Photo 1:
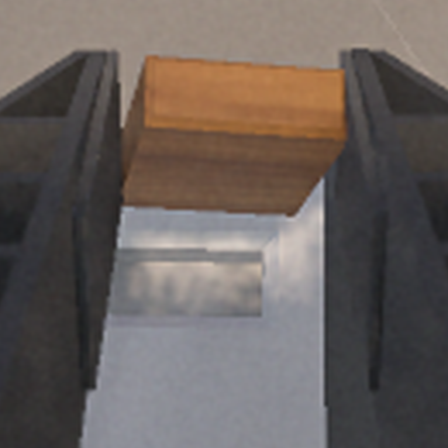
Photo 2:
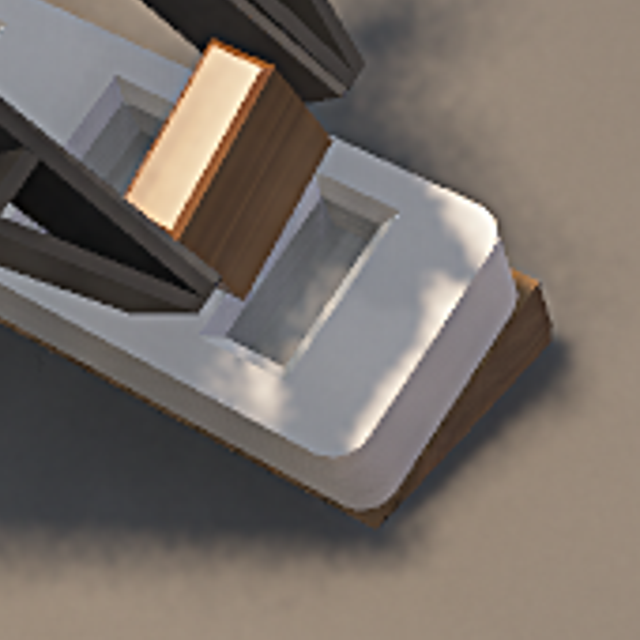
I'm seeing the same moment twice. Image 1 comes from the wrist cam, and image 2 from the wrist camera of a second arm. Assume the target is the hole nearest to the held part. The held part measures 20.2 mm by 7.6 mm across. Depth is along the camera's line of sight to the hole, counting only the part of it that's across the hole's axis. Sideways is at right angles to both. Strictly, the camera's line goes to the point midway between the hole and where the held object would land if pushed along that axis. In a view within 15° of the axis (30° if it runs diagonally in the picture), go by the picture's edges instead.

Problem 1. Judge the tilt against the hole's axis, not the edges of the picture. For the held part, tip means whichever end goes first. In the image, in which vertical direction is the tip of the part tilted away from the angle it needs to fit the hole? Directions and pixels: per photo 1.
Down
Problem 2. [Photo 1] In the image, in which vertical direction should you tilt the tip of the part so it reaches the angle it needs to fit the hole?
Up
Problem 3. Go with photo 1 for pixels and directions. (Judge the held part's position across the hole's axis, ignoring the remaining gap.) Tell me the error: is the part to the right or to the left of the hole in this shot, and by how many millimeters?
To the right, 3.8 millimeters
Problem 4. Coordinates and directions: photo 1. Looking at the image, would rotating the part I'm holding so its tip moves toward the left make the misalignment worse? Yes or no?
Yes
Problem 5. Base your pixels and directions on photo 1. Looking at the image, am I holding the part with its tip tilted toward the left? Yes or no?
Yes
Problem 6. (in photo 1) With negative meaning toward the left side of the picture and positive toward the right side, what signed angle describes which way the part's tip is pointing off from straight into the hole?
-11°
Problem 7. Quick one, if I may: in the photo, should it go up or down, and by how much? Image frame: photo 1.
Down, 4.9 mm
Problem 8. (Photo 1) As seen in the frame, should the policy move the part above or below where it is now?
Below
